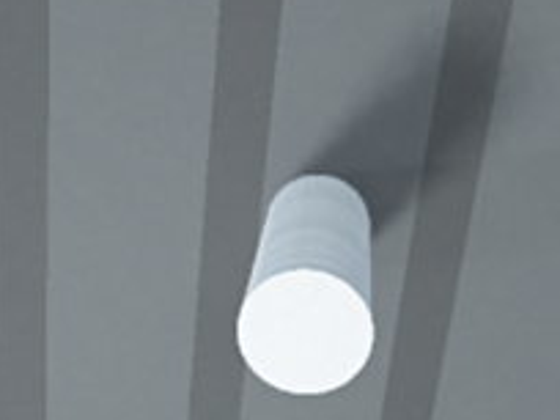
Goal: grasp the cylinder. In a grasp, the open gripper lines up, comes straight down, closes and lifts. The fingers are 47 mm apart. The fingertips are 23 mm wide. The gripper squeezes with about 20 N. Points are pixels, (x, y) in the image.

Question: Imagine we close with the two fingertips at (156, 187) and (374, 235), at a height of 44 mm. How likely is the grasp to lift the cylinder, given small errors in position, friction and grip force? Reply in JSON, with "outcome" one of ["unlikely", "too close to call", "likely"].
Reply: {"outcome": "too close to call"}
